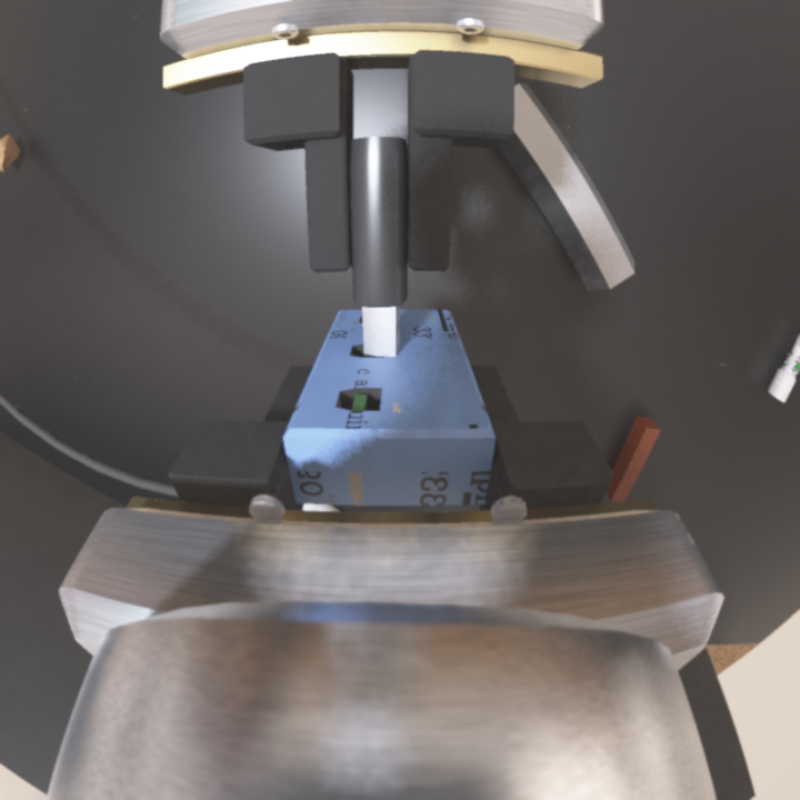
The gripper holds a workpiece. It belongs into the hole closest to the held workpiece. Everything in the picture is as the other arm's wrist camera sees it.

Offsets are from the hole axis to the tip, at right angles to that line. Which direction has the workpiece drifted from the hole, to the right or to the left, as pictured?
It has drifted to the right.

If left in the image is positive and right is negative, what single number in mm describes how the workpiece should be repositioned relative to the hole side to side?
+3.2 mm

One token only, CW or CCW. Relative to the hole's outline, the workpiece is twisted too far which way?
CW

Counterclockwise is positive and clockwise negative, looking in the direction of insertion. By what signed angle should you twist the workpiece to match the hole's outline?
+6°

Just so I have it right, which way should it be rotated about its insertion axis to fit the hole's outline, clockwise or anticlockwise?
Anticlockwise
